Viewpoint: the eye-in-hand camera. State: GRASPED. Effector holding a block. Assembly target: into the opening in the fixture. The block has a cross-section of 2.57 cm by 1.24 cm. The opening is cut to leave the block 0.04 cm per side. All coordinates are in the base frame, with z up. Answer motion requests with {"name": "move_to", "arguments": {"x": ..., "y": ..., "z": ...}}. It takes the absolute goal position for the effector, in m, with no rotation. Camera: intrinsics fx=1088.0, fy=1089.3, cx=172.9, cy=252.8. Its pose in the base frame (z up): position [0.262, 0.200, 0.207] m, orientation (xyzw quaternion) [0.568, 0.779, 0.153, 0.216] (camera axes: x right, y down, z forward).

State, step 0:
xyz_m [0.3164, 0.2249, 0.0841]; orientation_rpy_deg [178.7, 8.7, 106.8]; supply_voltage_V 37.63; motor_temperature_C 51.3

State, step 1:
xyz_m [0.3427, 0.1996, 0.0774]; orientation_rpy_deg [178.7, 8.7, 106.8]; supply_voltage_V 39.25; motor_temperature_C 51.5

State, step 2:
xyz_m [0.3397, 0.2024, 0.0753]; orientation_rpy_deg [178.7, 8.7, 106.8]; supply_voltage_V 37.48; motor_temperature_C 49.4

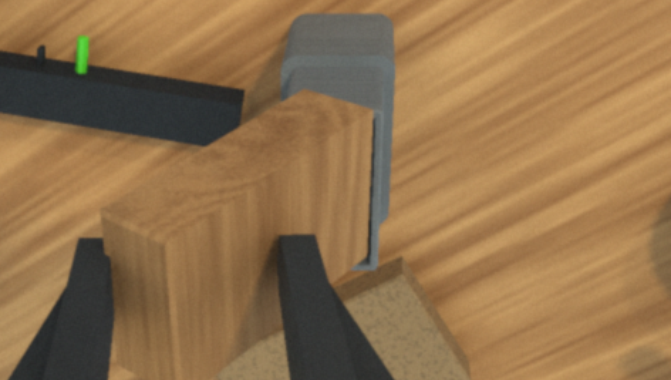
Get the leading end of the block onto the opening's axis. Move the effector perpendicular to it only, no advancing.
{"name": "move_to", "arguments": {"x": 0.3461, "y": 0.2033, "z": 0.0753}}

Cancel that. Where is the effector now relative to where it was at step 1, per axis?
[-0.0030, 0.0028, -0.0021]

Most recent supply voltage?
37.48 V
